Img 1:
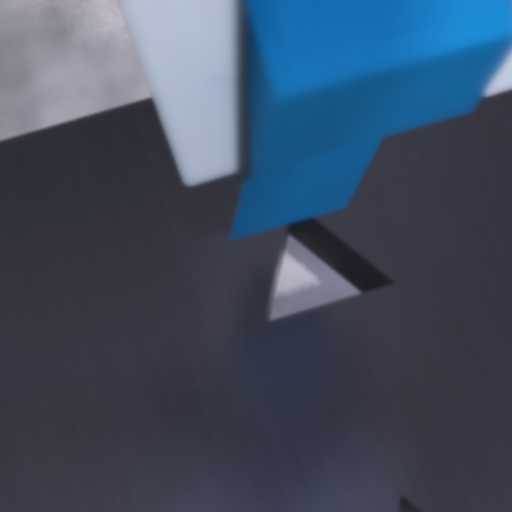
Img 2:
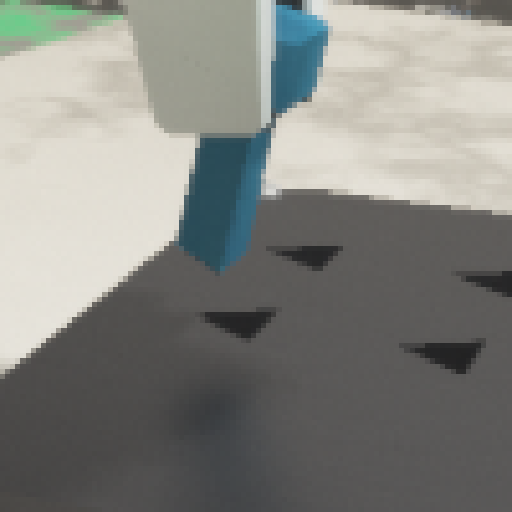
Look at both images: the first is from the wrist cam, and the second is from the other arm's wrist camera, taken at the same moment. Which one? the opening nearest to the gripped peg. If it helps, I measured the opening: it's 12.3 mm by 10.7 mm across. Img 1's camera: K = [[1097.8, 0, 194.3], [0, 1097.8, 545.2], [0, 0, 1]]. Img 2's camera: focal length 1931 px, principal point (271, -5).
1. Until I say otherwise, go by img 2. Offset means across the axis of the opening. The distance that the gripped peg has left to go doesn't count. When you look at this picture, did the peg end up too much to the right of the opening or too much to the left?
left
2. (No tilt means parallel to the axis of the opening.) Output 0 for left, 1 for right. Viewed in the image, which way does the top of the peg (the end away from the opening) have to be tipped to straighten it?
0
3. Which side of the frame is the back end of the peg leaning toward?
Right
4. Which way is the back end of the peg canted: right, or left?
It's canted right.
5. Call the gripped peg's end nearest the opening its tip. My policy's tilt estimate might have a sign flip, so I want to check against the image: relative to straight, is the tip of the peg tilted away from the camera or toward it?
The tip is tilted away from the camera.
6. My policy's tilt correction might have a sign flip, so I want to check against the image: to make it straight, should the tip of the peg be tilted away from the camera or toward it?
The tip should be tilted toward the camera.
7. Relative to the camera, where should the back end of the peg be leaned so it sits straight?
Away from the camera
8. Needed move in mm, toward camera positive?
-2.1 mm
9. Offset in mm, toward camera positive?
2.1 mm
